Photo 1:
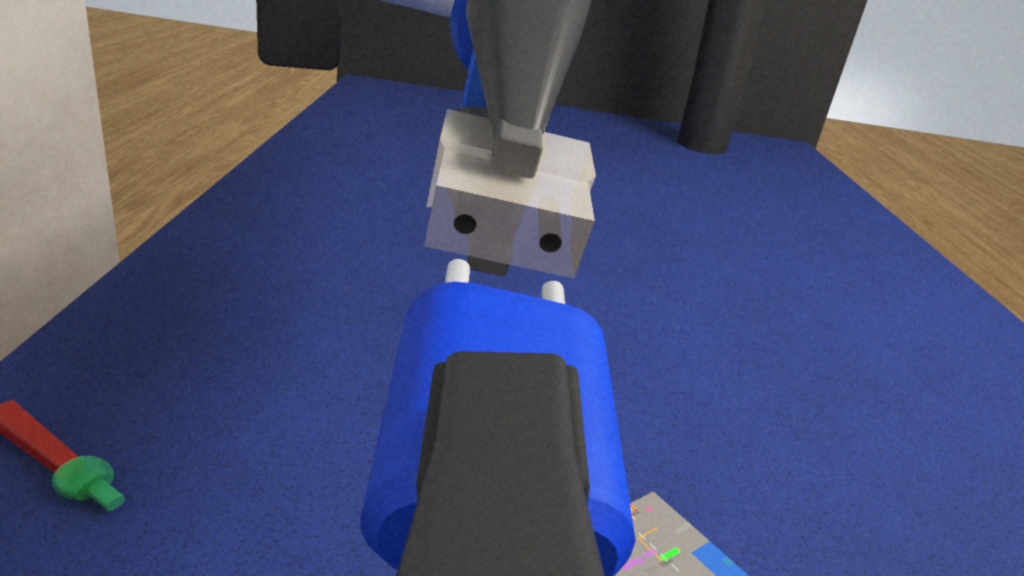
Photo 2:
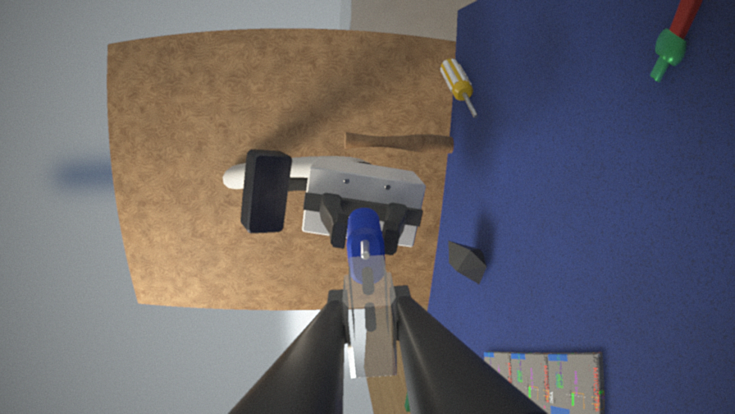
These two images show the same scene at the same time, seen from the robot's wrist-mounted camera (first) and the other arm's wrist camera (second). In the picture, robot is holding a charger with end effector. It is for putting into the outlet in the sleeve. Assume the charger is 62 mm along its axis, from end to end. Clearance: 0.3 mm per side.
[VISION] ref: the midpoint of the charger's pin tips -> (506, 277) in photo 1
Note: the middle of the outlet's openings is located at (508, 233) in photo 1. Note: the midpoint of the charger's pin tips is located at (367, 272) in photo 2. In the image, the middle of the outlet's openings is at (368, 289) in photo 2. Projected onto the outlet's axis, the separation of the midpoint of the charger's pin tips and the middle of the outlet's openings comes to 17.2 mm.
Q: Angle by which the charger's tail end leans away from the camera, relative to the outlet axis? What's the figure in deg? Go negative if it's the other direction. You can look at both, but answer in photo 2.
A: 0
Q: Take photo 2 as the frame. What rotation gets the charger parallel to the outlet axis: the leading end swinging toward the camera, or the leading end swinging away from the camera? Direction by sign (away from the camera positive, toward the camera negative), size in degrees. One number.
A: 0
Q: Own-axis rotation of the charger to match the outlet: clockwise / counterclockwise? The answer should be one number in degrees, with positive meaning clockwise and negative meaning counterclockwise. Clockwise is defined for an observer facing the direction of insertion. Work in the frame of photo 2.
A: -1
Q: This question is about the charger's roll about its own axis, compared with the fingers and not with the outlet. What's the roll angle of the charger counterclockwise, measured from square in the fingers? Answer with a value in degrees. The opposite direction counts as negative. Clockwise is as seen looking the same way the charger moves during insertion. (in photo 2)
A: -14
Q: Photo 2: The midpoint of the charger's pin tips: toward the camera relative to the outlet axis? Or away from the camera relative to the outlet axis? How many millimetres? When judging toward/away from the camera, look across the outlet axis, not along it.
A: 0.1 mm toward
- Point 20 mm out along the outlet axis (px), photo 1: (506, 286)
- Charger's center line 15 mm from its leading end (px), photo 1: (504, 324)
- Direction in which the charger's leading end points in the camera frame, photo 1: [0.01, -0.57, 0.82]
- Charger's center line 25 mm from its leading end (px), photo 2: (366, 253)
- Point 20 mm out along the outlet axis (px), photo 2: (367, 270)
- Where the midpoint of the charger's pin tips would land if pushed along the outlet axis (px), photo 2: (368, 289)
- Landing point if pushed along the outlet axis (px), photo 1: (507, 233)
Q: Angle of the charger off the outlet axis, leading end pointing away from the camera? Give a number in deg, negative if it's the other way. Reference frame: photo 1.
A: 0
